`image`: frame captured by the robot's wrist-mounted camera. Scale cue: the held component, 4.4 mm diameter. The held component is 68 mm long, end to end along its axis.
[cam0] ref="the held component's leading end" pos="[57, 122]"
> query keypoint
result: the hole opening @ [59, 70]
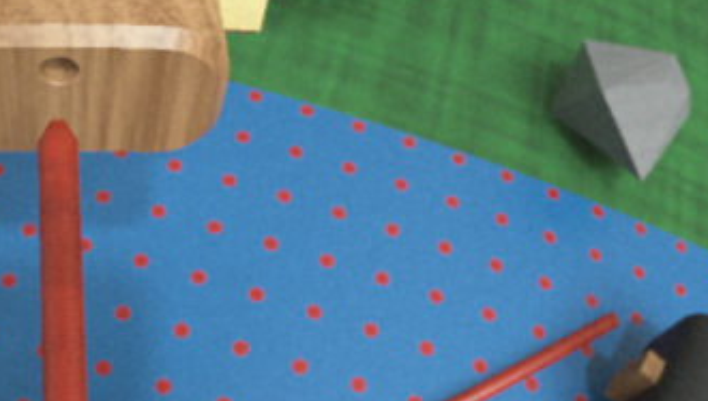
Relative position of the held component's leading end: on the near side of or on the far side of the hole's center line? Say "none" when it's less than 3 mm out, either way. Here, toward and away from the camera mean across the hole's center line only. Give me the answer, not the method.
none

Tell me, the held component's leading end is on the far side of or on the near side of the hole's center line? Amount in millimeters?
near side, 2.0 mm

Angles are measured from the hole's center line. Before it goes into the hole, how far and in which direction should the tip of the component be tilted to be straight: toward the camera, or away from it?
8° away from the camera

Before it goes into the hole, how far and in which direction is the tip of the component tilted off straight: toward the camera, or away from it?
8° toward the camera
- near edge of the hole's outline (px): [59, 57]
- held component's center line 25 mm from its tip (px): [63, 342]
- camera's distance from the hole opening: 10.1 cm
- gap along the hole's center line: 9.6 mm
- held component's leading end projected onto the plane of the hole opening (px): [59, 59]
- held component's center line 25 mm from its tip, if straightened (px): [52, 329]
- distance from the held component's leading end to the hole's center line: 2.0 mm
